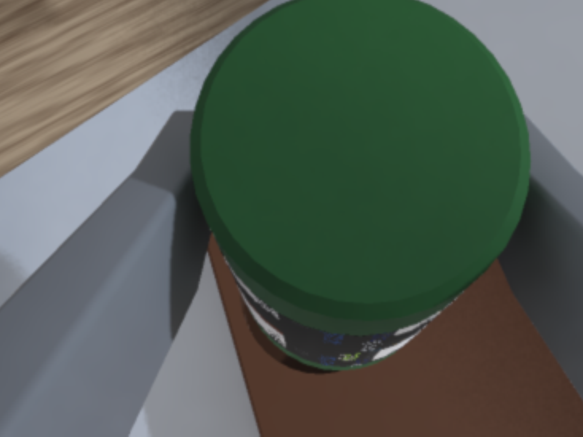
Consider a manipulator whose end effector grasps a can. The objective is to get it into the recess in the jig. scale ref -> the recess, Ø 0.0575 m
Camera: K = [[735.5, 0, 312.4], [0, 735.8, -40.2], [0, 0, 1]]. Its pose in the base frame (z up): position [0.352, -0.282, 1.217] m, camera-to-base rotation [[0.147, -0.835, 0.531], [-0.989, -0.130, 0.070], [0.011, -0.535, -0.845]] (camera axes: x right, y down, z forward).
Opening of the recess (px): (318, 282)
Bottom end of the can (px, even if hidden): (338, 259)
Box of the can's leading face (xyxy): [247, 169, 428, 362]
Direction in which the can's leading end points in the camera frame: [0.00, 0.54, 0.84]
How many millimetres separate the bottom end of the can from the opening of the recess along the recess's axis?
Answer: Unclear when looking along the axis: roughly 53 to 83 mm. A side view would help.
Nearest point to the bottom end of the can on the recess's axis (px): (323, 243)
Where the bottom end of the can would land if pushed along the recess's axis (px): (330, 295)
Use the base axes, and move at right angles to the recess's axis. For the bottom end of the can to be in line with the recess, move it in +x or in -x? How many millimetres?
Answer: +x, 3.6 mm
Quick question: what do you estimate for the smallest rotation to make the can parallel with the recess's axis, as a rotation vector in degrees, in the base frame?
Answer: [0, 0, 0]
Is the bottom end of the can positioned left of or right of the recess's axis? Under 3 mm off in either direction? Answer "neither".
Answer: Right
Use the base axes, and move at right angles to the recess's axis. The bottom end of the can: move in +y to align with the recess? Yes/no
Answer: Yes
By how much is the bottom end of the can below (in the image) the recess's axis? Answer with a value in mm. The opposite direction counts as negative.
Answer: 4.2
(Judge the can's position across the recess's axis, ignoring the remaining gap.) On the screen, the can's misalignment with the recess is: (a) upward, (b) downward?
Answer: (b) downward
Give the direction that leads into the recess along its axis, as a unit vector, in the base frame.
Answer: [0.00, 0.00, -1.00]
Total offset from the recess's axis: 5.9 mm
